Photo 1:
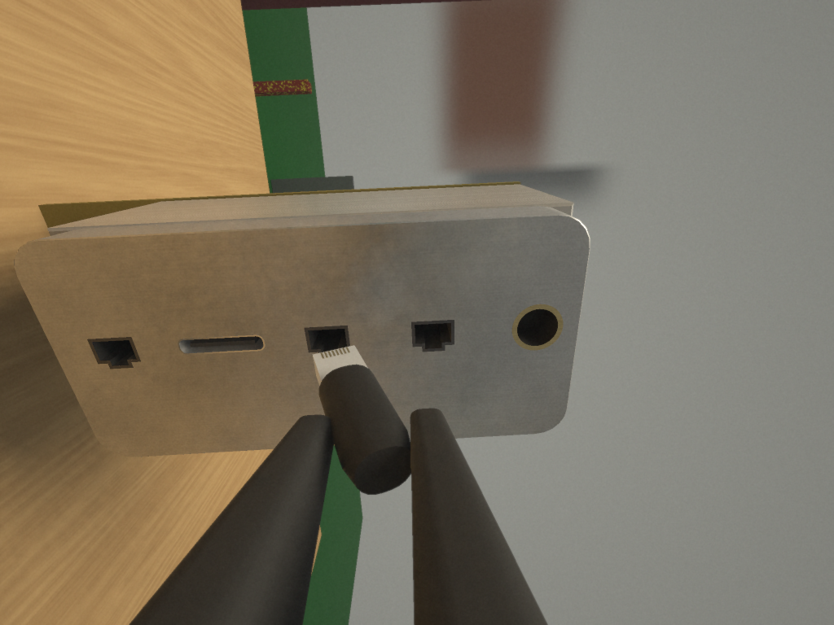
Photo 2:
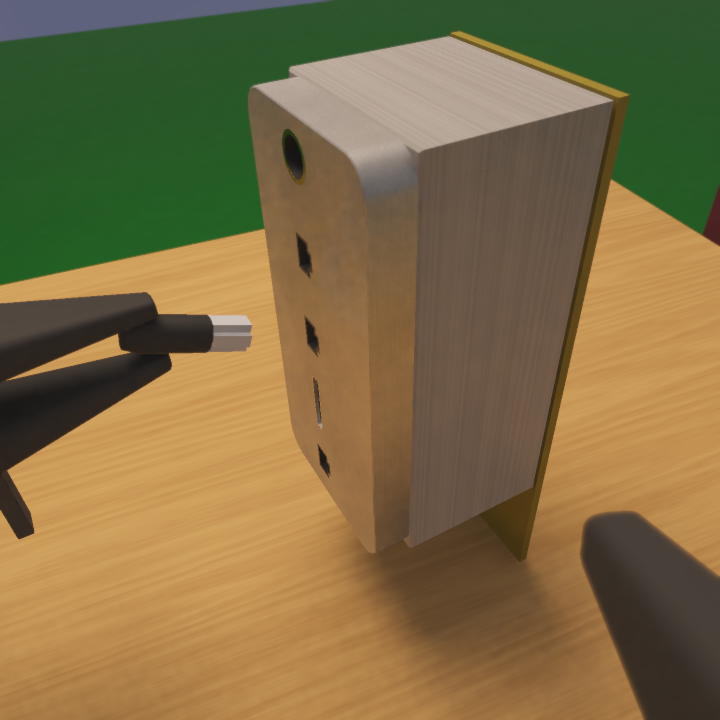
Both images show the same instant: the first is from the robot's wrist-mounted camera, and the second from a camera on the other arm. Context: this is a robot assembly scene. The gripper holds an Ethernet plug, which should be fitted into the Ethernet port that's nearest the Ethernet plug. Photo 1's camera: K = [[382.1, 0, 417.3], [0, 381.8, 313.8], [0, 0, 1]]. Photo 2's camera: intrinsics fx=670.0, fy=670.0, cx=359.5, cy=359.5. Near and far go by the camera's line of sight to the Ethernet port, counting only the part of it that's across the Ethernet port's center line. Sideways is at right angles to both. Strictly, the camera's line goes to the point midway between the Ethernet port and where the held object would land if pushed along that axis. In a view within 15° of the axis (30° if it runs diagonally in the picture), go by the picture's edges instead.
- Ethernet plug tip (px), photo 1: x=335, y=359
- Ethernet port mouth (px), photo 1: x=327, y=339
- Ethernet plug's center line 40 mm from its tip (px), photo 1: x=377, y=452
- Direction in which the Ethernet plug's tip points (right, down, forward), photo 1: [-0.38, -0.34, 0.86]
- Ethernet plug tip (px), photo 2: x=246, y=333
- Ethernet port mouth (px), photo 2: x=311, y=336
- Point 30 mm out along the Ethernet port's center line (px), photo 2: x=238, y=361
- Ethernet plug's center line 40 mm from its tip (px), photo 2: x=136, y=333
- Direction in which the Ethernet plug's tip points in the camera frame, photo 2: [0.84, -0.02, 0.54]
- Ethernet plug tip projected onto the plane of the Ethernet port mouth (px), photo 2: x=303, y=314
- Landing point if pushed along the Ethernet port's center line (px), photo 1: x=346, y=323

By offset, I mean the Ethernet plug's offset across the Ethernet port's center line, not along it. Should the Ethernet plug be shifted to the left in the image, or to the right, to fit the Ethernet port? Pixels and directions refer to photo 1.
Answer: It should be shifted to the left.

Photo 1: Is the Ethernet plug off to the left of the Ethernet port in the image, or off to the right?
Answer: It's off to the right.

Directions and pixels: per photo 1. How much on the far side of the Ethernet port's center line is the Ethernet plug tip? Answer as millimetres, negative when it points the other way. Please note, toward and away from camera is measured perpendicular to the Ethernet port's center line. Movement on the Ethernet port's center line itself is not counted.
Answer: -7.8

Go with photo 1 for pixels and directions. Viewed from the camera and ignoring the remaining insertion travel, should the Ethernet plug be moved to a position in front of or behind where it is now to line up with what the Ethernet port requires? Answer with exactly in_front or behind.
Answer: behind

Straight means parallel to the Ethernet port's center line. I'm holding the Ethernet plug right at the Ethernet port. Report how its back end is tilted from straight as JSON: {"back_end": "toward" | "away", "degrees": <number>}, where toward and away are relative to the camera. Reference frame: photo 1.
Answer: {"back_end": "toward", "degrees": 10}

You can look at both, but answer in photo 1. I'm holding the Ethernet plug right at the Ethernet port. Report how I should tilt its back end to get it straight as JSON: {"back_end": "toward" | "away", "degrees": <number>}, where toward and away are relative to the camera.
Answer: {"back_end": "away", "degrees": 10}

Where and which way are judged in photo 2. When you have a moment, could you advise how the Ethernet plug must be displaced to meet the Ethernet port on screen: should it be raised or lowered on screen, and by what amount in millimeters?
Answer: Lowered, 8.9 mm

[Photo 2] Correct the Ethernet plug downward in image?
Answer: Yes
